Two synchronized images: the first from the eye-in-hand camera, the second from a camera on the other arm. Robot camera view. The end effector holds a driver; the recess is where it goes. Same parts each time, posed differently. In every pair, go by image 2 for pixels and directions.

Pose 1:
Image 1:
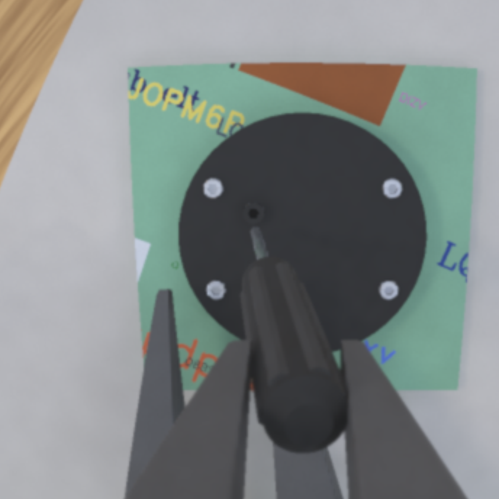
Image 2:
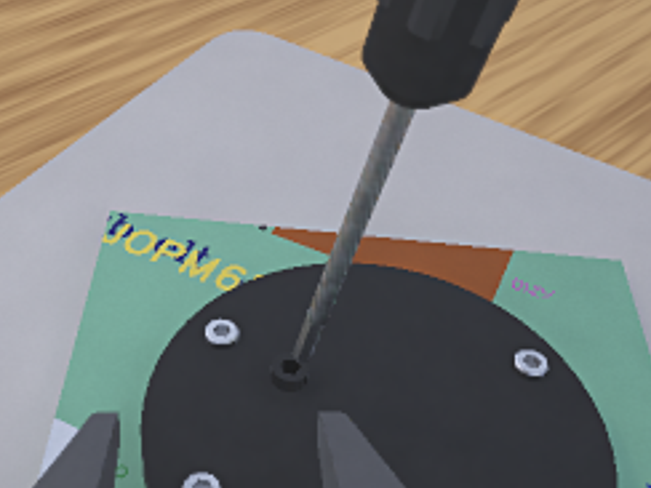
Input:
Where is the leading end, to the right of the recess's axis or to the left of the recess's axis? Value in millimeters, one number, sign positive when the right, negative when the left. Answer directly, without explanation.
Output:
2

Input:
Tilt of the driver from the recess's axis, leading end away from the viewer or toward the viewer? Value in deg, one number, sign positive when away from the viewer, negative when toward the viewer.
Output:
1.1

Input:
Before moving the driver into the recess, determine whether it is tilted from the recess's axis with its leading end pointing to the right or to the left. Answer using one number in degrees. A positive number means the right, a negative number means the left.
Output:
-7.0
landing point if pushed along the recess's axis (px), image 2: (295, 385)
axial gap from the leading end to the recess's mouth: 8 mm

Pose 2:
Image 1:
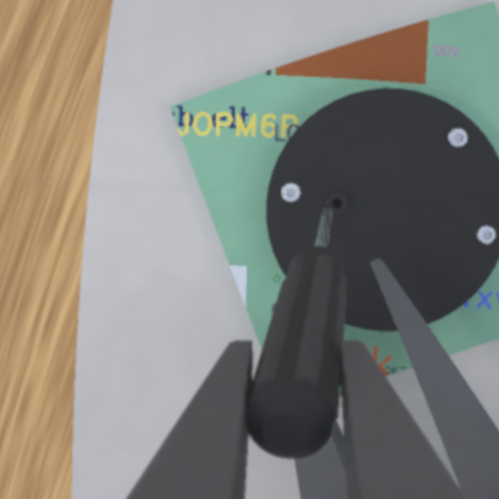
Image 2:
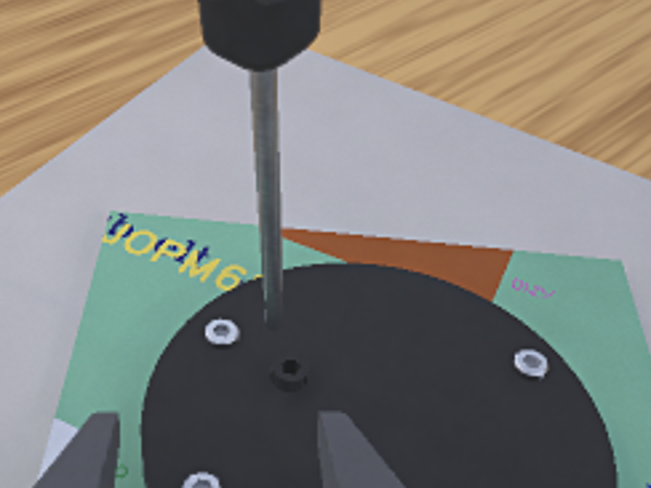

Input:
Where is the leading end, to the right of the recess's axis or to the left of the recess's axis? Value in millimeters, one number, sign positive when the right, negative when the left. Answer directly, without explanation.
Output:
-4

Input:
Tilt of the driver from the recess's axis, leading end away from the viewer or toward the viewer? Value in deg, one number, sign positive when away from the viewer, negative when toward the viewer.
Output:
5.6

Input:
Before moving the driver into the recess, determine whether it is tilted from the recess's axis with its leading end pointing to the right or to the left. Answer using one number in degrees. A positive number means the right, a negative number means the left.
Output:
6.8
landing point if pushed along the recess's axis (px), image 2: (269, 364)
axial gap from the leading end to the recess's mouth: 10 mm

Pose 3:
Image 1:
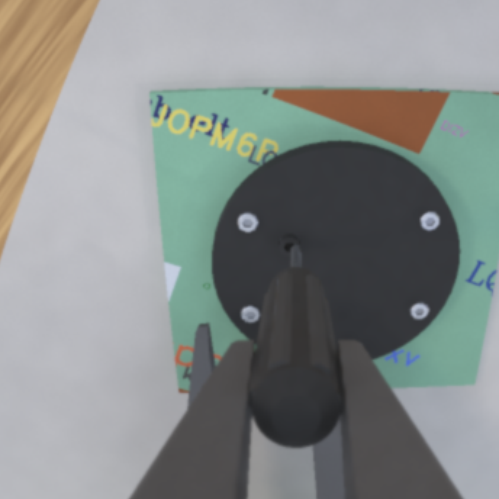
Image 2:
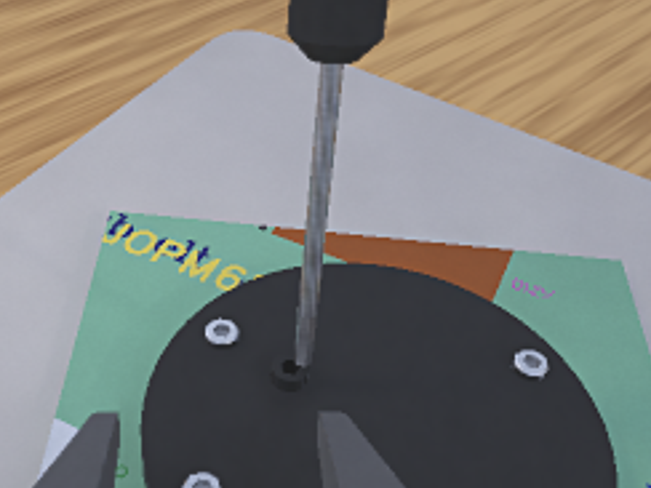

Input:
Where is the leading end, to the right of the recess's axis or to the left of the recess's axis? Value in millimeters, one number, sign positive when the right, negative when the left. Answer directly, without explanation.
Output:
2

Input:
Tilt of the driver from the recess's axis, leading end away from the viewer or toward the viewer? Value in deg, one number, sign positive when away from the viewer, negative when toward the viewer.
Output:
-16.2

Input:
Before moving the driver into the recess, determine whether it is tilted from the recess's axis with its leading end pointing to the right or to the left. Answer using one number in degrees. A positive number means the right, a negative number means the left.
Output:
4.5
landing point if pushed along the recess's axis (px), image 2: (301, 367)
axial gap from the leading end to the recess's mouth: 1 mm

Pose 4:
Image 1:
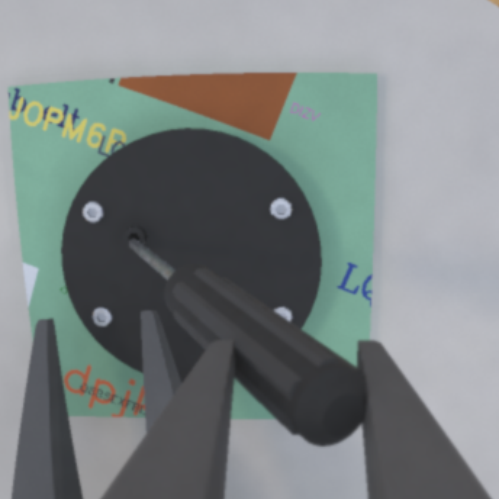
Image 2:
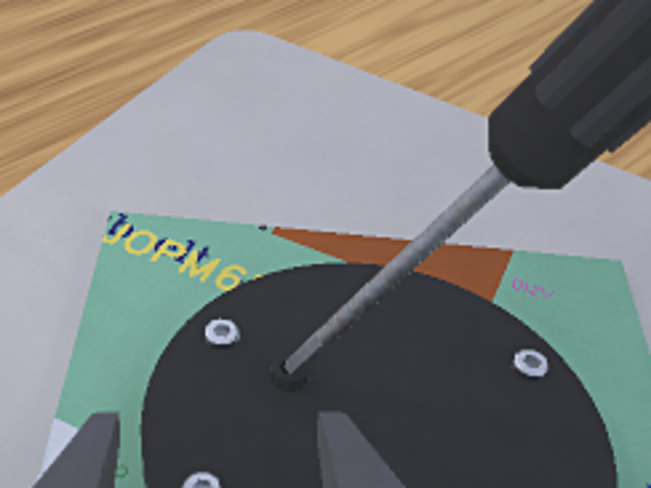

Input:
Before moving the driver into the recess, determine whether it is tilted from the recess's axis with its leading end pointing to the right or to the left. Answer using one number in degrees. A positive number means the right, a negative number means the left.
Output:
-27.1
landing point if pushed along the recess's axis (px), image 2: (290, 372)
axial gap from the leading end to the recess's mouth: 1 mm

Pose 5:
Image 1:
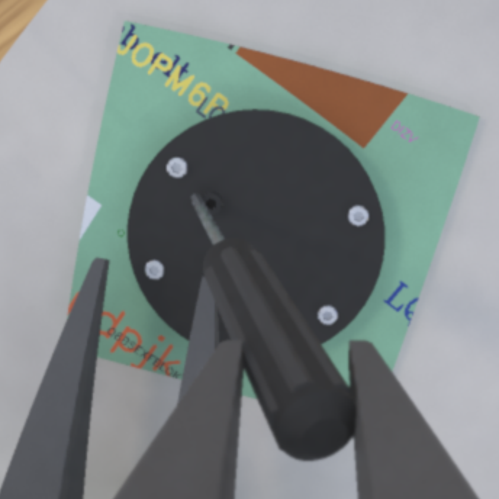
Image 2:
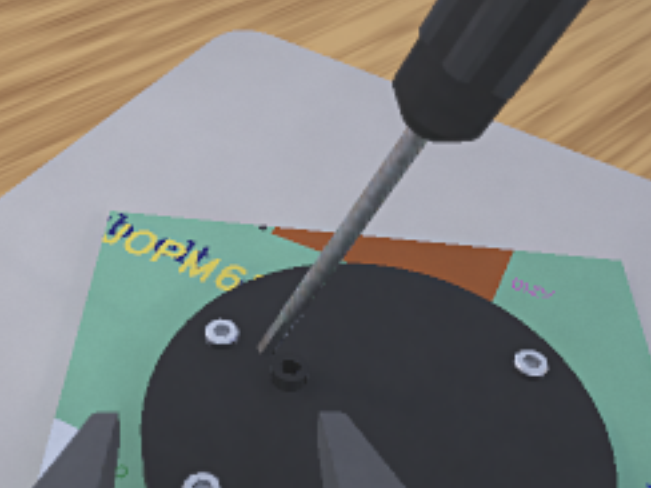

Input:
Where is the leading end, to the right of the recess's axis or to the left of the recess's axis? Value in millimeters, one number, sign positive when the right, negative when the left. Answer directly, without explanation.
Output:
-5

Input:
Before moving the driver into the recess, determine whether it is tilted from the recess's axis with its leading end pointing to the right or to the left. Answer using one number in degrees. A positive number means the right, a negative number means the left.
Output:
-18.6
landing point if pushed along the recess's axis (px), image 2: (264, 358)
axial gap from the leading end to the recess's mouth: 2 mm

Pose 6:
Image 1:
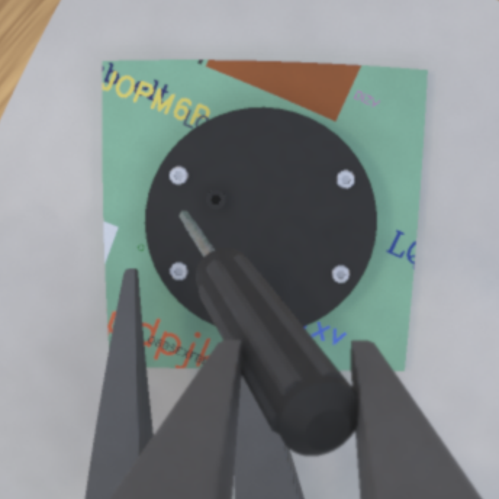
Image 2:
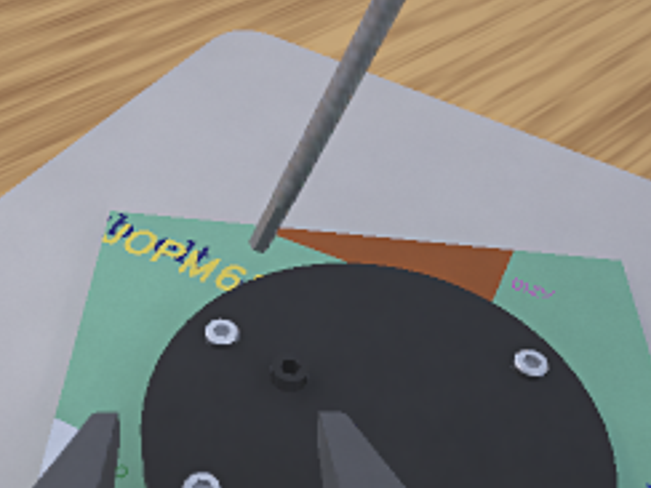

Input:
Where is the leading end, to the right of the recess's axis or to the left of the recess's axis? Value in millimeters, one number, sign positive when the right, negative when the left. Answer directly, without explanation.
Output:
-8

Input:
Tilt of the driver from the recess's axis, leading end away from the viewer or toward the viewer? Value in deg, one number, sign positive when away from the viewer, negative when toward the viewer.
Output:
4.5

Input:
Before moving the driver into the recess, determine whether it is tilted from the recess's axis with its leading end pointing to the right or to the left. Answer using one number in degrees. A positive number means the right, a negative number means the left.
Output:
-15.6
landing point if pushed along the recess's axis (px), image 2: (245, 364)
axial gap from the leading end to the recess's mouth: 28 mm
